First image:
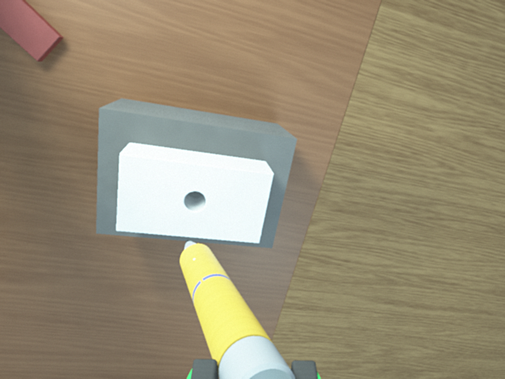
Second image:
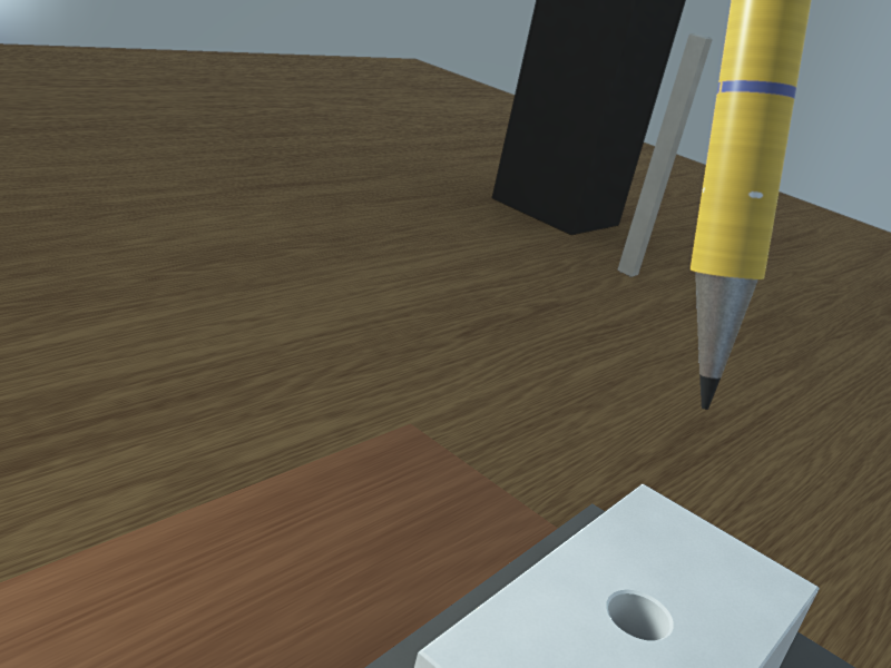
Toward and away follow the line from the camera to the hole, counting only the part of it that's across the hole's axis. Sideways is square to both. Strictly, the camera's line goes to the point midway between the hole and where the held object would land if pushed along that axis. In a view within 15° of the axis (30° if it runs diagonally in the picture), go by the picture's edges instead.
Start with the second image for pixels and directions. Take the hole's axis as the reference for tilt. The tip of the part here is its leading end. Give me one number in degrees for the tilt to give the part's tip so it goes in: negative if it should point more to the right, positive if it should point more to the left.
+11°
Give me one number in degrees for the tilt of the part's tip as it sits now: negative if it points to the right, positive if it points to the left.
-11°
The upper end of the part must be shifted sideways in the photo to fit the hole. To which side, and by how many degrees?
Right, 11°
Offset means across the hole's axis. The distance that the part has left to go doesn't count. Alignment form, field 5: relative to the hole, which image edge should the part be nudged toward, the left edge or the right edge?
Right edge
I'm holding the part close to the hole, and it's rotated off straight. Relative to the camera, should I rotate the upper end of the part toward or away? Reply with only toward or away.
toward
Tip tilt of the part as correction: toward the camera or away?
As correction, the tip should be tilted 12° away from the camera.
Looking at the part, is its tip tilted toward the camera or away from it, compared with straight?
toward
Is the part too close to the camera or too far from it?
Too close
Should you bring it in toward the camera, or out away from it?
Out away from it
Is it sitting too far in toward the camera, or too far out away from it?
Too far in toward the camera
